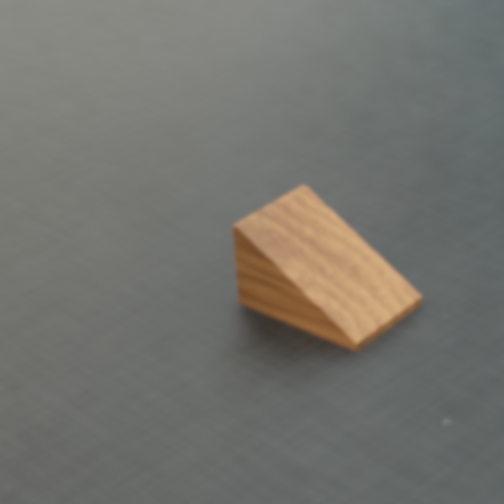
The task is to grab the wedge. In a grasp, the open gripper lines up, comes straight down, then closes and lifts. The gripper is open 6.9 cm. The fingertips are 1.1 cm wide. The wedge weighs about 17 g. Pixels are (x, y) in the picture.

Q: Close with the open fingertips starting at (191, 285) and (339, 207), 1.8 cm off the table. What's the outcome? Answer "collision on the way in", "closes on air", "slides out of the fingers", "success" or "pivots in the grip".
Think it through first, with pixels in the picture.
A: Way in: clear.
The fingers overlap it by 1.1 cm from their tips.
Width at the pads: 3.5 cm
Once gripped, the pads press on it head-on.
Weight: about 17 g
Center of mass: (312, 271), 1.5 cm horizontally from the middle of where it's gripped
The pads can hold that.
Answer: success
